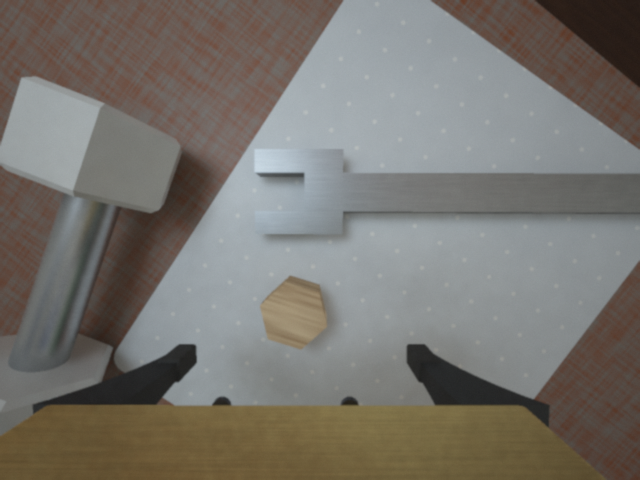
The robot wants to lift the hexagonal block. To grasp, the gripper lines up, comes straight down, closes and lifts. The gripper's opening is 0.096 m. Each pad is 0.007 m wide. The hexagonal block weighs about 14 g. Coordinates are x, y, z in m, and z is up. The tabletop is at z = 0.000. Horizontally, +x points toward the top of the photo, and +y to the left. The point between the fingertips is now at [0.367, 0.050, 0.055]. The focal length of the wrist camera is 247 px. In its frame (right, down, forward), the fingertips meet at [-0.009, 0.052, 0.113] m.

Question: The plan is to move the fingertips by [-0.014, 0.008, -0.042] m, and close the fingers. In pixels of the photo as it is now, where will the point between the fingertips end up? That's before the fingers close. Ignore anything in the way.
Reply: [294, 342]

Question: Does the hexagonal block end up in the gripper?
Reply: No.
